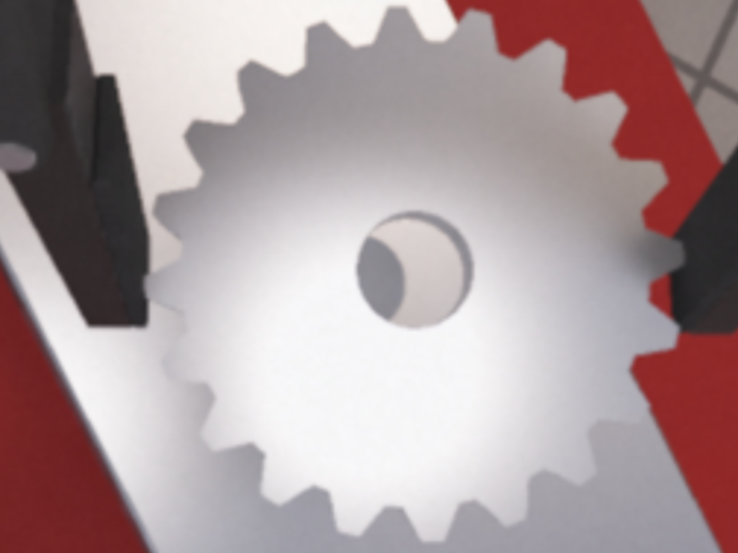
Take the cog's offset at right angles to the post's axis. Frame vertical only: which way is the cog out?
Toward the bottom
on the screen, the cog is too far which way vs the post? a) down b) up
a
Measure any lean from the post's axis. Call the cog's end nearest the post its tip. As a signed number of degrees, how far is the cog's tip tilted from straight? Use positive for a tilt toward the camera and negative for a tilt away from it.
-12°
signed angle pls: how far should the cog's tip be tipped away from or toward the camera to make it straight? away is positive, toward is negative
-12°
